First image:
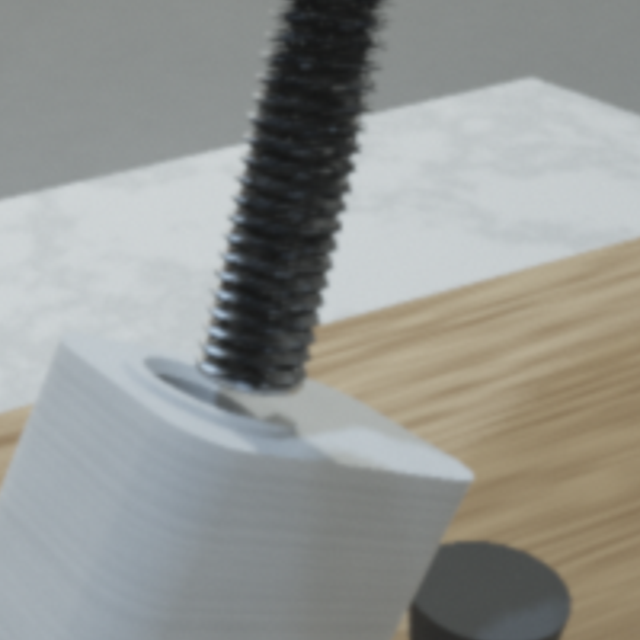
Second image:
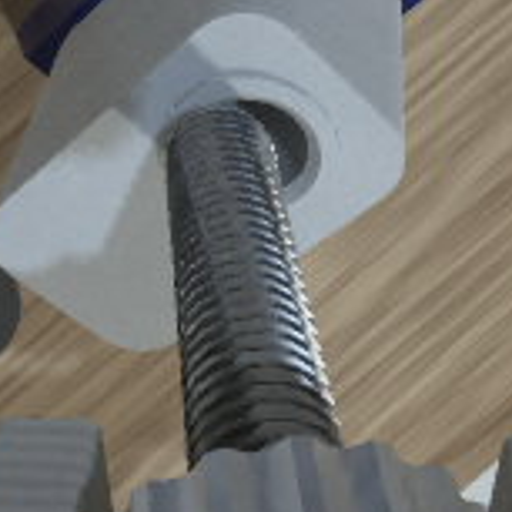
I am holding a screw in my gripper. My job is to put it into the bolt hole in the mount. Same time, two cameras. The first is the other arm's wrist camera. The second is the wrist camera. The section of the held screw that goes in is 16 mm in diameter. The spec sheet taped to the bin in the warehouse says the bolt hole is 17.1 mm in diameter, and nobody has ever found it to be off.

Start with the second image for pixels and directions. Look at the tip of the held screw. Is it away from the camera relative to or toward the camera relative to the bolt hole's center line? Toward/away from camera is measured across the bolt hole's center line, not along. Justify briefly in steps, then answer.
The second image: leading end at [219, 153], bolt hole at [250, 156]
The first image: leading end at [248, 377], bolt hole at [210, 387]
Let g be the gap along the axis, d the offset away from the second image's camera, and s the offset to the right in the second image
s ≈ -4.7 mm
In the second image it looks 0.3 mm out along the axis: 0.58 g + 0.81 d + 0.02 s = 0.3
In the first image it looks 3.4 mm out along the axis: 0.98 g + 0.22 d + 0.03 s = 3.4
Solving: g = 4.2 mm, d = -2.5 mm
Final answer: toward
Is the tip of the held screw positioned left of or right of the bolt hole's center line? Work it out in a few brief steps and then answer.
Leading end at [219, 153], bolt hole at [250, 156]
Gap along the axis ≈ 4.2 mm
Pushed straight in, it lands at [222, 137]
Its miss has a component of 31.5 px left
Scale that way ≈ 6.76 px/mm
Offset = 31.5 / 6.76 = 4.7 mm
Final answer: left
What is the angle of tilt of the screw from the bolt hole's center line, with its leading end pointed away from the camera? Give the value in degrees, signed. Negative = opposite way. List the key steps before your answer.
Leading end at [219, 153]
50 mm back along its center line: [253, 378]
If it were straight, that would be at [170, 413]
The difference has a component of 40.1 px toward the camera
At about 6.13 px/mm, that's 40.1 / 6.13 = 6.5 mm
Its back end leans asin(6.5 / 50) = 7° that way, so its leading end points away from the camera
Final answer: 7
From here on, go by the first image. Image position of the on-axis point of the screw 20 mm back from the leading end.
[279, 240]
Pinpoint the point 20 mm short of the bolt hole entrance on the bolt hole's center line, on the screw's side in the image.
[265, 260]
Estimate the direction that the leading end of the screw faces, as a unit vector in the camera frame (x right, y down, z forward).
[-0.15, 0.93, 0.34]
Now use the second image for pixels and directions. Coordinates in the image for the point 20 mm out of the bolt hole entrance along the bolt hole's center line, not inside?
[238, 241]
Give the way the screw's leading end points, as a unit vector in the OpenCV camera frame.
[-0.14, -0.58, 0.80]
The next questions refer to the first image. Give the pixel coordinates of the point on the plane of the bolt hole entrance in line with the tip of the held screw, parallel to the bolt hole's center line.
[236, 403]
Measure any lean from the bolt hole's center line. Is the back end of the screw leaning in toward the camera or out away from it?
toward
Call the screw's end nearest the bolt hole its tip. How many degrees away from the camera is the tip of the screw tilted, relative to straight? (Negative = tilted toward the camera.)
7°
